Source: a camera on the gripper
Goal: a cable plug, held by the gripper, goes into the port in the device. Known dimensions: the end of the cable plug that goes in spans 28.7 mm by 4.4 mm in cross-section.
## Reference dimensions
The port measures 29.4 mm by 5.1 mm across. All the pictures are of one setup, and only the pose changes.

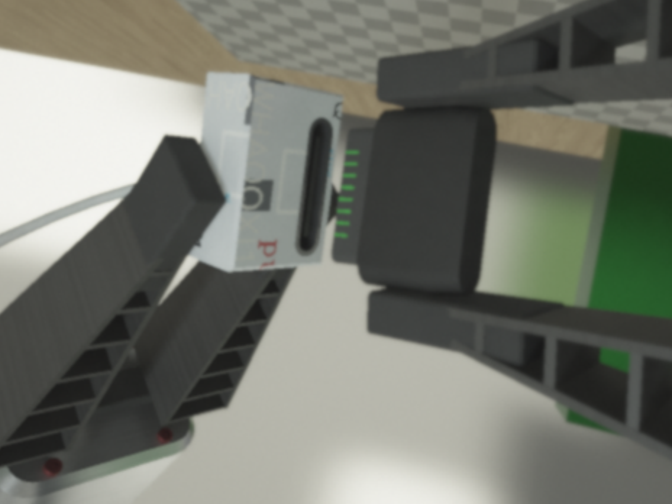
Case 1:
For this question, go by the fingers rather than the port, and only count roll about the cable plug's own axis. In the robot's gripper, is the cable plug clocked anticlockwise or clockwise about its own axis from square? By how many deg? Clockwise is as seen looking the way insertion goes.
clockwise, 9 deg
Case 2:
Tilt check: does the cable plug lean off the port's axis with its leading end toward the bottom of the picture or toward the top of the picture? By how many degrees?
down, 7 deg
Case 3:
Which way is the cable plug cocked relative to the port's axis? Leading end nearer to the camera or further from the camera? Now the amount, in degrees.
nearer, 3 deg
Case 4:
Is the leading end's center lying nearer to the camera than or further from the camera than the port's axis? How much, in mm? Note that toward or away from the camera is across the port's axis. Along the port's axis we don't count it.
nearer, 2.5 mm
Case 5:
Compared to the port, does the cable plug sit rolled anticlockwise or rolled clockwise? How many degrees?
clockwise, 9 deg
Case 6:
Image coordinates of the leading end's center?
[345, 195]
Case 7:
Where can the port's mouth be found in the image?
[314, 187]
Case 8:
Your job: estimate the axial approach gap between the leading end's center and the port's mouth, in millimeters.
12.3 mm

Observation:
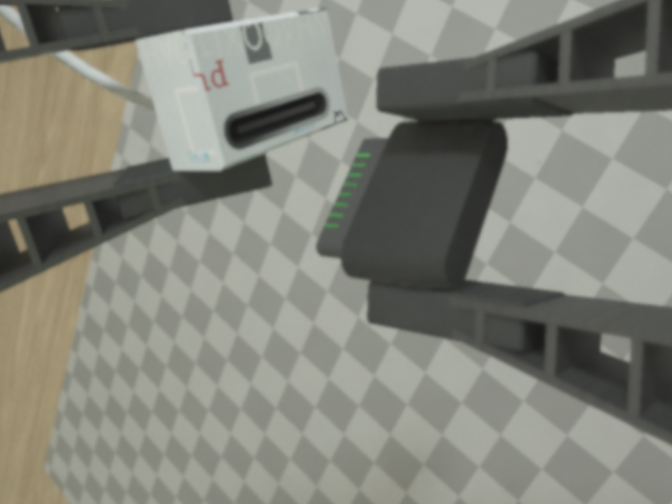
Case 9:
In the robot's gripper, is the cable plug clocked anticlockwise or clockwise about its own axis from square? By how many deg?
clockwise, 32 deg
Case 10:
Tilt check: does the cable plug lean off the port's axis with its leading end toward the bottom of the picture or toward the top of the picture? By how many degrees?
0 deg
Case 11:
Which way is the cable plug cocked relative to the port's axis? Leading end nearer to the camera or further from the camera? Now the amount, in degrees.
0 deg
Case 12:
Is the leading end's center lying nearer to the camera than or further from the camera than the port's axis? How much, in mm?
further, 6.3 mm
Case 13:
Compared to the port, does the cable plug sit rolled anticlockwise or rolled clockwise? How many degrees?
anticlockwise, 38 deg
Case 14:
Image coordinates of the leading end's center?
[345, 195]
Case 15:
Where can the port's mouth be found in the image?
[281, 116]
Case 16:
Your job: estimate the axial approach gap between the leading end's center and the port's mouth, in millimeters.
11.8 mm

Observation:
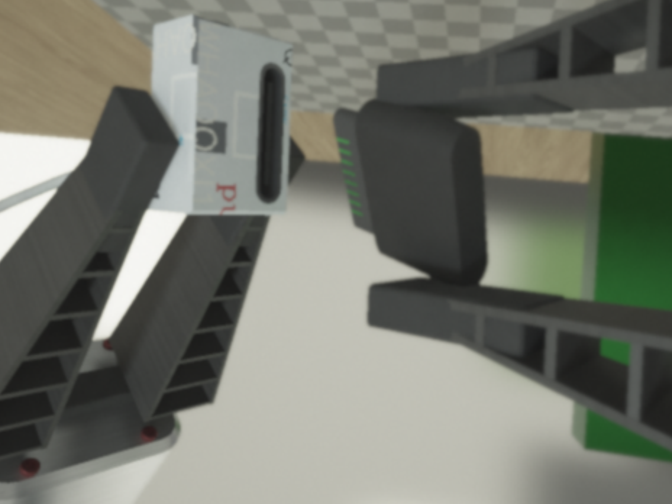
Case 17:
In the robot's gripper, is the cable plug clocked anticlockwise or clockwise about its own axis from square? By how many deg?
anticlockwise, 31 deg
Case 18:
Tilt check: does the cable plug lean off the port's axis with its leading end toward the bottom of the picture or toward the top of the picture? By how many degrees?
up, 14 deg
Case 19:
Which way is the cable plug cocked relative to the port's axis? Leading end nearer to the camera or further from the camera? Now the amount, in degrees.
further, 2 deg
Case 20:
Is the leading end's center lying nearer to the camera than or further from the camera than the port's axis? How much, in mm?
further, 4.3 mm
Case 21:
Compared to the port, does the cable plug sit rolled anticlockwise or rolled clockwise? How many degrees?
anticlockwise, 31 deg
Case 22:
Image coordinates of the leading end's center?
[350, 170]
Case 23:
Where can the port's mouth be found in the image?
[270, 133]
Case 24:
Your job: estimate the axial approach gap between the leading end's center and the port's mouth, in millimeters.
20.2 mm

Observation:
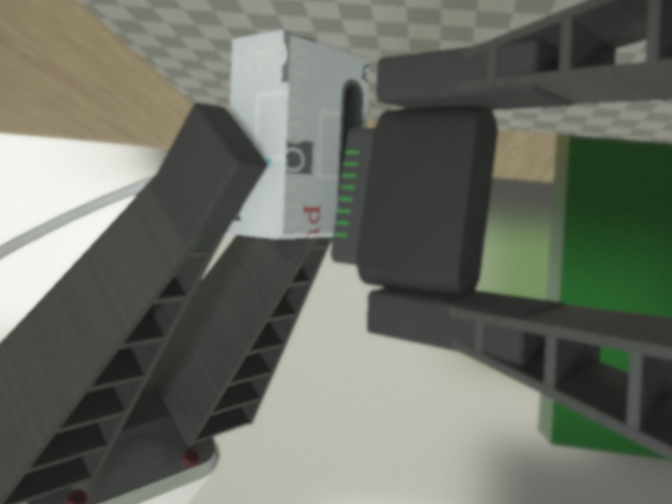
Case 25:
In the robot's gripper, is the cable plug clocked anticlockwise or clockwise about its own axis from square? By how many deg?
clockwise, 9 deg
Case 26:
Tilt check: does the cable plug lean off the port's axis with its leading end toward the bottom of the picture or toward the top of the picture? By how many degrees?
0 deg
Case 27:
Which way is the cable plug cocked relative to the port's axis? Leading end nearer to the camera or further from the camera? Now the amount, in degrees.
0 deg
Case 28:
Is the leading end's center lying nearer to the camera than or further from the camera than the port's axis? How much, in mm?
nearer, 4.7 mm
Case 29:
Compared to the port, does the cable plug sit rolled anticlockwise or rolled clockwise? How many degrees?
clockwise, 9 deg
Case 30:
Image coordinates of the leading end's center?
[345, 195]
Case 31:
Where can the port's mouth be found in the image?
[350, 152]
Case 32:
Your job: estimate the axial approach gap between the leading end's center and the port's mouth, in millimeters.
2.7 mm
